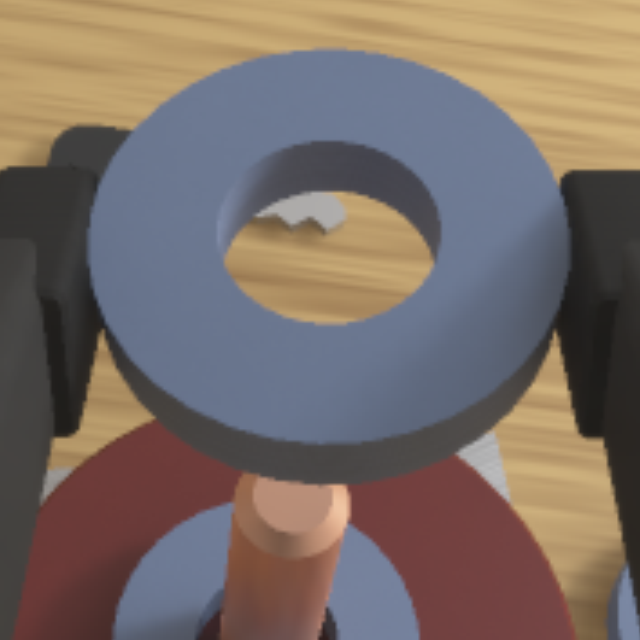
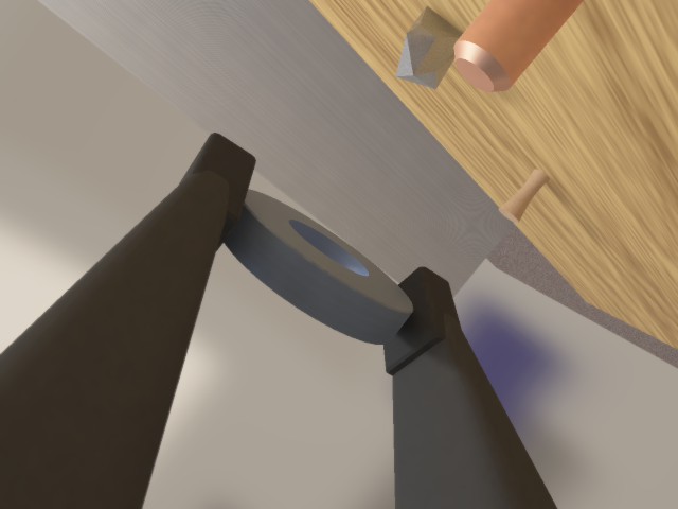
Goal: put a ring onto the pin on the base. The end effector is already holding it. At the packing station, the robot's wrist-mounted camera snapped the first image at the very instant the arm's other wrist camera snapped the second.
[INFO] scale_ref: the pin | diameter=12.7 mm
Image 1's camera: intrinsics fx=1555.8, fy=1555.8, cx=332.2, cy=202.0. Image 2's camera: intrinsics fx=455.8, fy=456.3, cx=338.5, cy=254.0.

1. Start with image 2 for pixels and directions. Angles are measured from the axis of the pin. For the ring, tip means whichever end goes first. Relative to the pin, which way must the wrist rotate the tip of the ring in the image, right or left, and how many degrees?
Right, 5 degrees

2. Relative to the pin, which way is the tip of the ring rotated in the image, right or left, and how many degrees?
Left, 5 degrees

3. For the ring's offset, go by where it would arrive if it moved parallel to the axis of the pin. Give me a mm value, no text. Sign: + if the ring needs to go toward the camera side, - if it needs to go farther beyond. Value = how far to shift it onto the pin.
1.3

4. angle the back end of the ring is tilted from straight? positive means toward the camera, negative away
-2°

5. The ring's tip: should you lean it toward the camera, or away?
away
